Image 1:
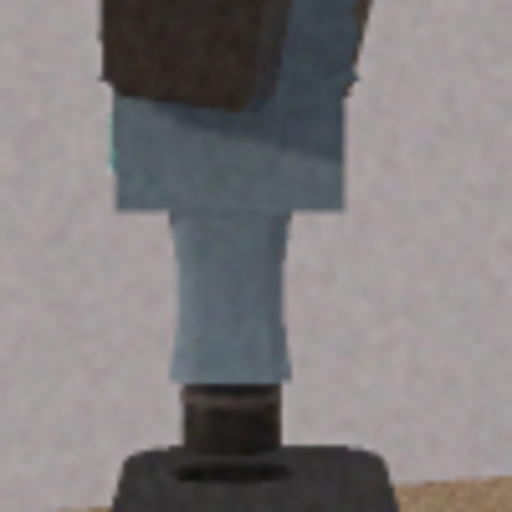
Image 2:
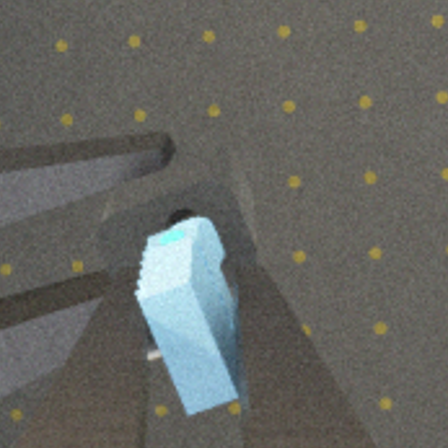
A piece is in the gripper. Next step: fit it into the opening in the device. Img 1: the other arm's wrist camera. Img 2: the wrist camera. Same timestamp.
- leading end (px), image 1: x=230, y=448
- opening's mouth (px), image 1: x=231, y=472
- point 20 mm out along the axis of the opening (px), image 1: x=230, y=250
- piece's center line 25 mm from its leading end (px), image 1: x=230, y=172
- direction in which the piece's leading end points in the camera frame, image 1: [0.00, 1.00, 0.10]
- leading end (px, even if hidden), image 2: x=196, y=233
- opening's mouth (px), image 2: x=188, y=234
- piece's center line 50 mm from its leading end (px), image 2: x=189, y=345
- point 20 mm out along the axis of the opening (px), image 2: x=184, y=271
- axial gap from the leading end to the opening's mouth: 1.8 mm
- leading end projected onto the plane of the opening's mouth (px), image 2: x=197, y=230
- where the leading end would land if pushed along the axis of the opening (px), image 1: x=230, y=467

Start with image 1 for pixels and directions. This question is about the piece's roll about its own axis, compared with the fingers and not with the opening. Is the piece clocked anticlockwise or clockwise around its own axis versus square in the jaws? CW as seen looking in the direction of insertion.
anticlockwise

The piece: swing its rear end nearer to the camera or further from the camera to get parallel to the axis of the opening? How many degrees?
0°

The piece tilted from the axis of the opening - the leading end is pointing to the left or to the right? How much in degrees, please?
0°

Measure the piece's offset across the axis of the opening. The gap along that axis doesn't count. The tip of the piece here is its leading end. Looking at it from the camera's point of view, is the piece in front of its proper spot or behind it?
behind

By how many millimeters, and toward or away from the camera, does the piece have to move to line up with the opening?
2.1 mm toward the camera.

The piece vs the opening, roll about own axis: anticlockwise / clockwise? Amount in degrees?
0°

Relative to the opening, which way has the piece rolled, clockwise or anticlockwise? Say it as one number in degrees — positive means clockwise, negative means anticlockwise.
0
